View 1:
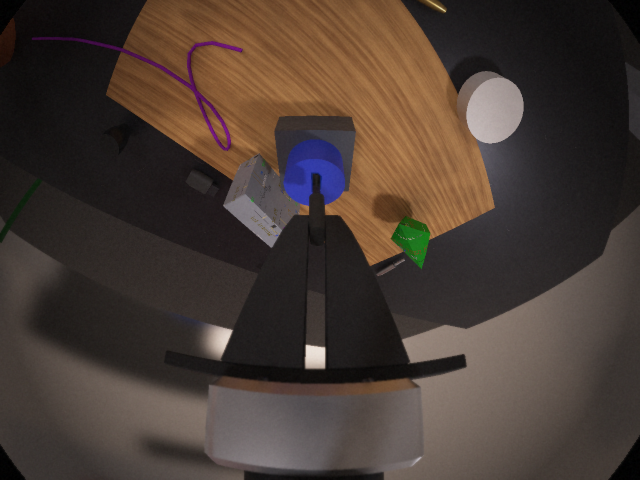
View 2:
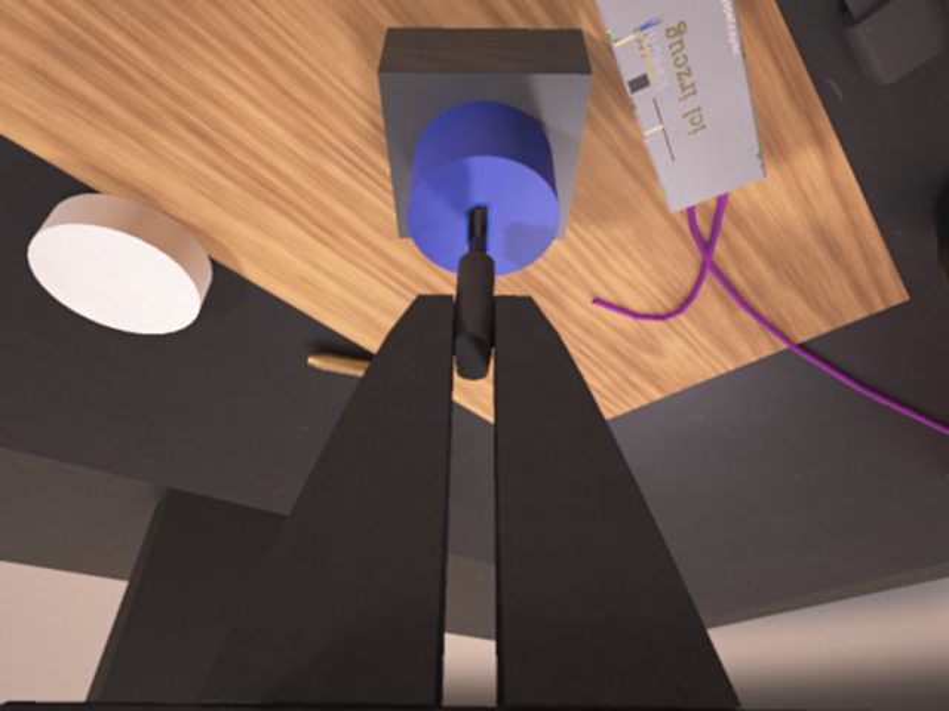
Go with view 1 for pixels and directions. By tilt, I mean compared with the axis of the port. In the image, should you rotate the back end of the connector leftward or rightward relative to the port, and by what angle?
Leftward, 2°
